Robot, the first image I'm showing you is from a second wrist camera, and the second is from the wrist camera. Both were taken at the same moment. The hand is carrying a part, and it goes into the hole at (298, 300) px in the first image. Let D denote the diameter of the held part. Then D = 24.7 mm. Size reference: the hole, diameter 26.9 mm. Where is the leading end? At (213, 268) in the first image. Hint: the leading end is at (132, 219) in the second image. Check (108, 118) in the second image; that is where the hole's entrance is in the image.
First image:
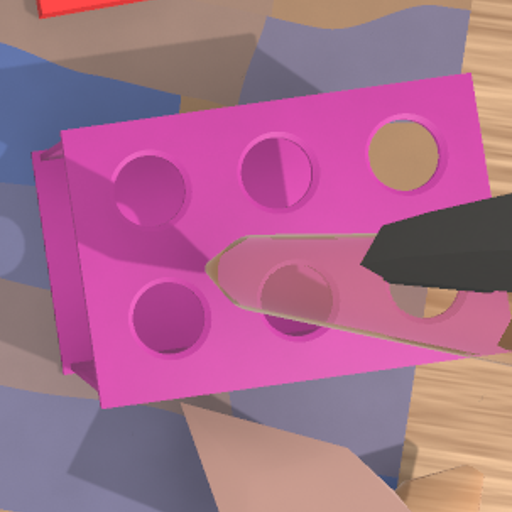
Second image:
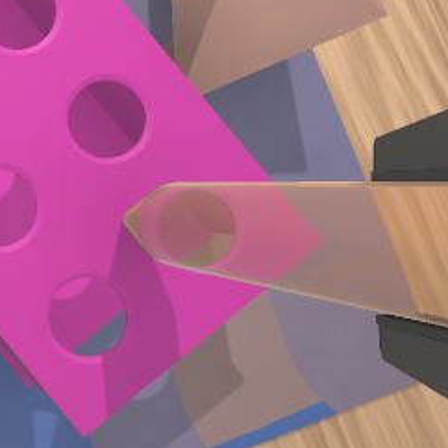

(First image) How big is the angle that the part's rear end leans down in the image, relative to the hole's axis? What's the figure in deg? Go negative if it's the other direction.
-0.1
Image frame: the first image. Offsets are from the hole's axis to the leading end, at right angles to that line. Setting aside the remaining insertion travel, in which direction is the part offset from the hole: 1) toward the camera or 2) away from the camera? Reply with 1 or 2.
1
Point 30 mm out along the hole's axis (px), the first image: (375, 313)
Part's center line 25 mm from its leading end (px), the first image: (262, 273)
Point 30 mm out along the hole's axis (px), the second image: (168, 106)
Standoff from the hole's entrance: 2 mm
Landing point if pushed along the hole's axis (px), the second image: (128, 219)
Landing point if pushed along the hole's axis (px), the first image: (209, 268)
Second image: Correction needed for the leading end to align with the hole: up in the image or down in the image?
Up
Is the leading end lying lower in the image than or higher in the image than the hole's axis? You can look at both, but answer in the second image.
Lower
